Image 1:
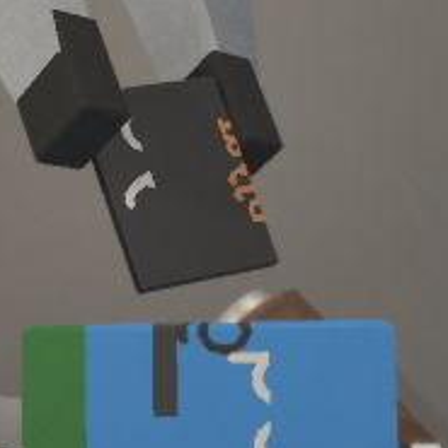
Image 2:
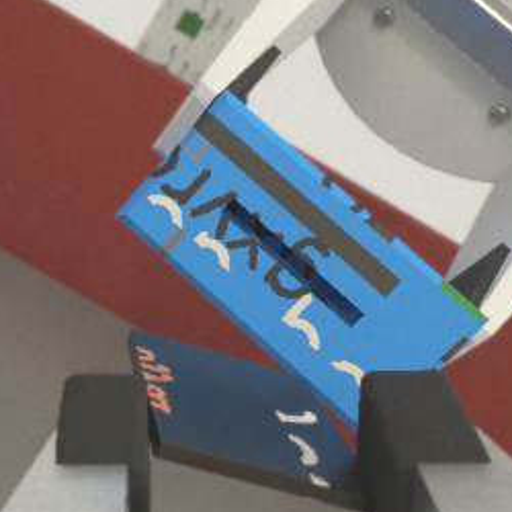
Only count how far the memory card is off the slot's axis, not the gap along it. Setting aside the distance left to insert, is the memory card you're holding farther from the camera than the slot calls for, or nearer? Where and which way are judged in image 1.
Farther
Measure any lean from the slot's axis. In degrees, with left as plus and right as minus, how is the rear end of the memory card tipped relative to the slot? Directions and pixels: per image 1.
+18°
